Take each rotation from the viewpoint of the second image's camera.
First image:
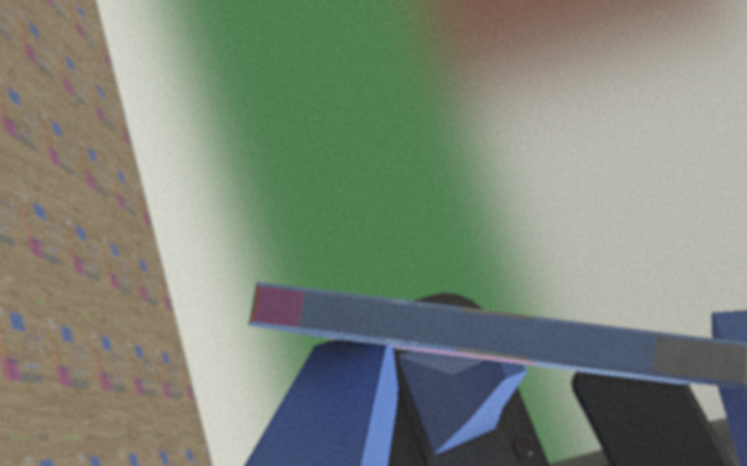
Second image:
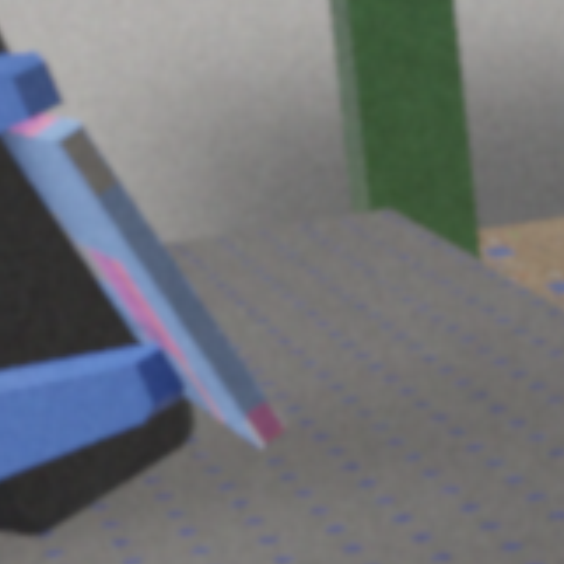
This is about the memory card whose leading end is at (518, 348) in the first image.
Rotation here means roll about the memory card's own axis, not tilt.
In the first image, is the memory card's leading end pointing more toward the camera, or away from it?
away
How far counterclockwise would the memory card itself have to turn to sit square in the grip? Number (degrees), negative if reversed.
-10.9
